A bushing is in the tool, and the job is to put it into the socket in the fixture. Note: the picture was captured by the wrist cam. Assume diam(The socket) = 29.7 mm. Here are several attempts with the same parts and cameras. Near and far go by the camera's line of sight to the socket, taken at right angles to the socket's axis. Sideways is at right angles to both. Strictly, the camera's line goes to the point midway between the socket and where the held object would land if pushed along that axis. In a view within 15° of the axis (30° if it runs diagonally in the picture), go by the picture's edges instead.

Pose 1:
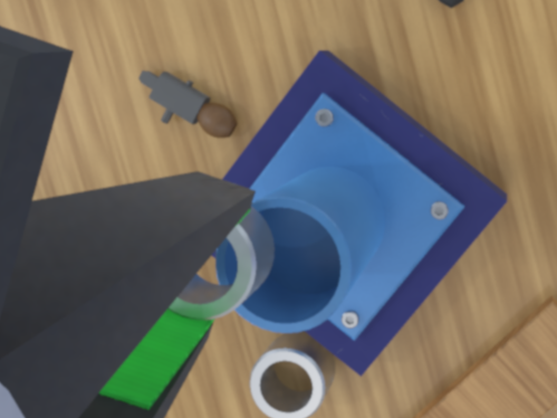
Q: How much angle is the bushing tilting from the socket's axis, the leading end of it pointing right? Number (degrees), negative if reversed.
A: -2.5

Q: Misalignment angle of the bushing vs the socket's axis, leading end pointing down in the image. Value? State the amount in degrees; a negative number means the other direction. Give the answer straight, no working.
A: 2.0

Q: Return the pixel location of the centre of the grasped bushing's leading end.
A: [222, 248]

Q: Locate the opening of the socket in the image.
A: [282, 266]

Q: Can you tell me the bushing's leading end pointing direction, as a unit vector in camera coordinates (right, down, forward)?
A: [0.06, -0.08, 1.00]

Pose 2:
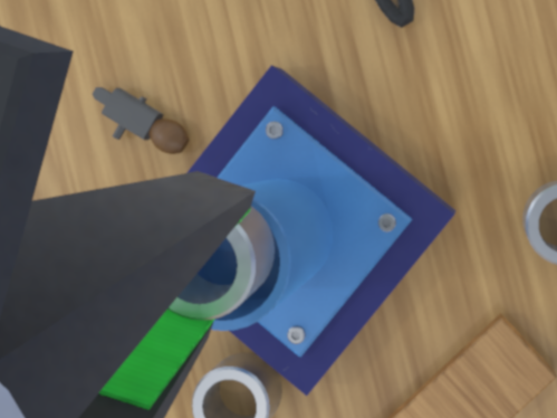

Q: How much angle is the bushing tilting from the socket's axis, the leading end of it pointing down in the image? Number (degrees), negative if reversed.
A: -3.4

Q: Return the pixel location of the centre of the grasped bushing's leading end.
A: [222, 248]

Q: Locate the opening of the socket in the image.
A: [221, 261]

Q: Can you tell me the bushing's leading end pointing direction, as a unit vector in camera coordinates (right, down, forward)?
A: [0.07, -0.08, 0.99]

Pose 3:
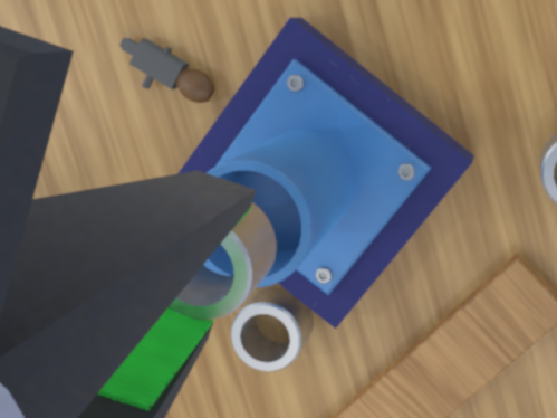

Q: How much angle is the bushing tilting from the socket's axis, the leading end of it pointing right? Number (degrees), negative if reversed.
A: 1.7

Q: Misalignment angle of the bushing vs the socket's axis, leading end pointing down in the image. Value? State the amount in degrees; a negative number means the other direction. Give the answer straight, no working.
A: -5.0

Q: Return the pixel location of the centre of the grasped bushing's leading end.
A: [225, 241]

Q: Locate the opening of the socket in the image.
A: [246, 225]

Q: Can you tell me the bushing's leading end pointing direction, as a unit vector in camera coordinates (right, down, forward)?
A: [0.15, -0.25, 0.96]

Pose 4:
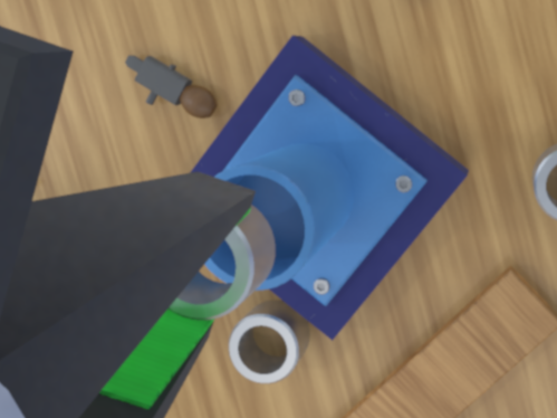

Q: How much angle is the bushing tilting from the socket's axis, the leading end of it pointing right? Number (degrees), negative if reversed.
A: 0.0

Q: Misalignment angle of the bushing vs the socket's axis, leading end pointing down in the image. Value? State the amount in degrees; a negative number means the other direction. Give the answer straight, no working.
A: 0.0

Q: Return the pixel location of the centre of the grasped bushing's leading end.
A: [223, 247]

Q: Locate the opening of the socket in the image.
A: [251, 228]

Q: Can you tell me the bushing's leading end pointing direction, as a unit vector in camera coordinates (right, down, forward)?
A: [0.10, -0.11, 0.99]

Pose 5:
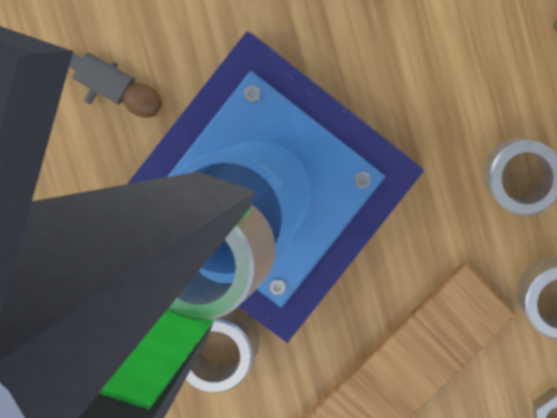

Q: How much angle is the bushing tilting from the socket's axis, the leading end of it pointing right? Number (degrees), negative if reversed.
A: 9.0

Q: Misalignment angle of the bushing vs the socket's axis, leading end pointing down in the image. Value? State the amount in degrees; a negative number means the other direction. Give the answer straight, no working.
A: -2.5

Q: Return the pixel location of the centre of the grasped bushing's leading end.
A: [223, 247]

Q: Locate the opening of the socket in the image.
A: [225, 218]

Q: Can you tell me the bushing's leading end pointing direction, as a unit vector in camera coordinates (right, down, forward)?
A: [0.10, -0.11, 0.99]

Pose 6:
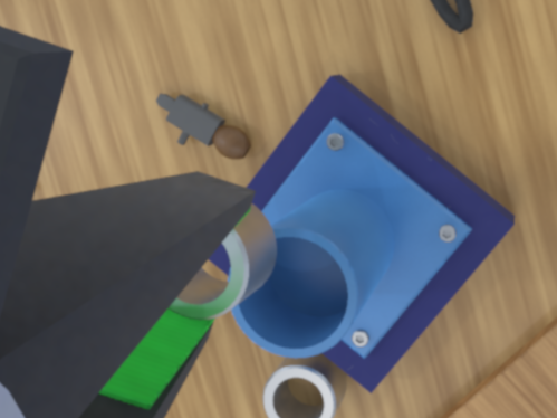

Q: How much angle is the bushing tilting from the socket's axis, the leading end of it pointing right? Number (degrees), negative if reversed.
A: 3.8

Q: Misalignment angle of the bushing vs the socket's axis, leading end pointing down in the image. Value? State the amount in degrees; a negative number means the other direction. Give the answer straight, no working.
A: -1.0

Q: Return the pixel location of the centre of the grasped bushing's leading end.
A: [226, 245]

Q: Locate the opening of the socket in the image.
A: [291, 293]

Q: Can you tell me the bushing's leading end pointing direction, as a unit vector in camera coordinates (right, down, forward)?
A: [0.20, -0.14, 0.97]

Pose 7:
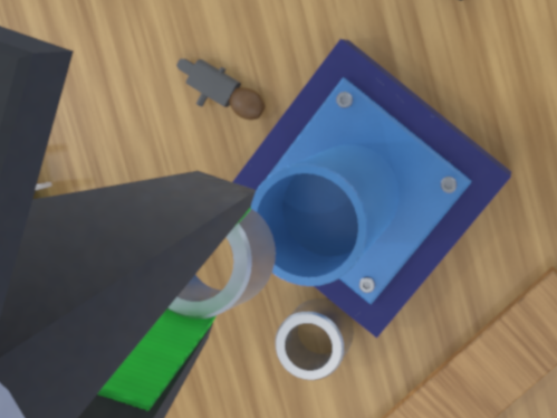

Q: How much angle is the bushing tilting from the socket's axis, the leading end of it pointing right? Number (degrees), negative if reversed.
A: 0.3

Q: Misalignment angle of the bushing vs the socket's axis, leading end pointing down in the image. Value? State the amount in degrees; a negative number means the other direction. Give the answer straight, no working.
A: 7.7

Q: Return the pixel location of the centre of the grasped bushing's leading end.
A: [224, 253]

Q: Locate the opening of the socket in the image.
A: [306, 225]

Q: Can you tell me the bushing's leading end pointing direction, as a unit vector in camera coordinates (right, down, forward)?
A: [0.13, 0.03, 0.99]

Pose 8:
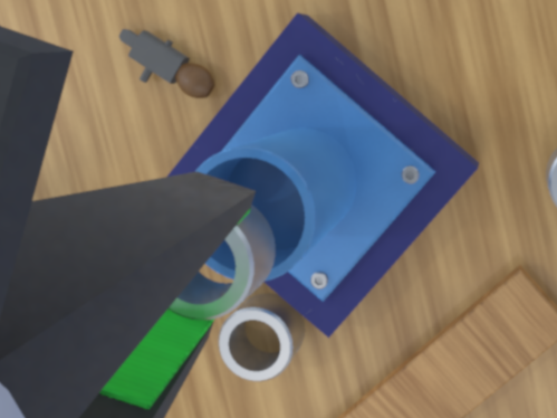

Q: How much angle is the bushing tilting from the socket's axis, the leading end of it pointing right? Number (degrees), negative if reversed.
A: 0.0

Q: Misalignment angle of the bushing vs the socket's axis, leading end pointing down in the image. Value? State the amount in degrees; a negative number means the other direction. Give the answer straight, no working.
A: 0.0

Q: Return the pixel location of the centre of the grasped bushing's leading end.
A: [223, 247]

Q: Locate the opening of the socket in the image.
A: [247, 215]

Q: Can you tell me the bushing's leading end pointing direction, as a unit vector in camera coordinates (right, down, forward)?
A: [0.10, -0.11, 0.99]
